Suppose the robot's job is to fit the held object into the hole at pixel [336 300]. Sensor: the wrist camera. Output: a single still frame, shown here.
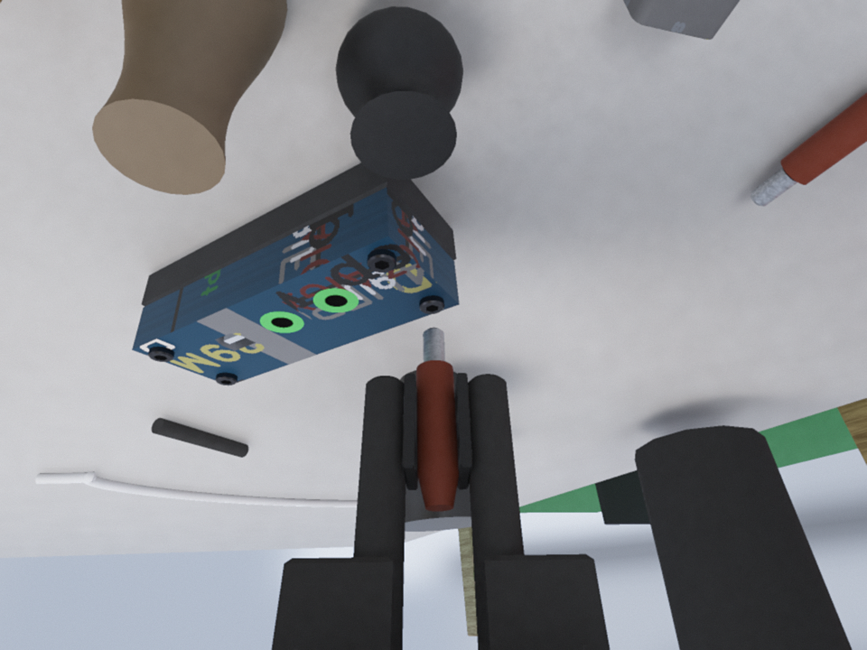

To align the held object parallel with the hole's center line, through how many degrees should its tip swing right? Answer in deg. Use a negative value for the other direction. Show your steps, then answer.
Tip at [433, 331]
30 mm back along its center line: [437, 444]
If it were straight, that would be at [442, 446]
The difference has a component of 6.4 px left
At about 4.41 px/mm, that's 6.4 / 4.41 = 1.5 mm
Its back end leans asin(1.5 / 30) = 3° that way, so its tip points right
Answer: -3

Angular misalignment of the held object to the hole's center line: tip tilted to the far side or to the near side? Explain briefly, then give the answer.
If it were straight, the held object would be seen about 61° from end-on
It's seen about 57° from end-on
Its back end leans 61 - 57 = 4° to the near side, so its tip points to the far side
Answer: Far side

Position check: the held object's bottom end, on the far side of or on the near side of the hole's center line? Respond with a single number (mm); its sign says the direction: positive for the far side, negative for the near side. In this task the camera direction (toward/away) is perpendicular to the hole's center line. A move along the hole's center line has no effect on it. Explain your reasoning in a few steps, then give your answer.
Tip at [433, 331], hole at [336, 300]
Gap along the axis ≈ 8.1 mm
Pushed straight in, it lands at [431, 305]
Its miss has a component of 6.3 px to the far side
Scale that way ≈ 2.05 px/mm
Offset = 6.3 / 2.05 = 3.1 mm
Answer: 3.1

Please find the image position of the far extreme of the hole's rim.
[337, 306]

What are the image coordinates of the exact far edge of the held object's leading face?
[432, 335]

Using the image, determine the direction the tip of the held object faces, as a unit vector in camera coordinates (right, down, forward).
[-0.03, -0.83, 0.55]

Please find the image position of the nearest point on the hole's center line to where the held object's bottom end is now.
[335, 328]
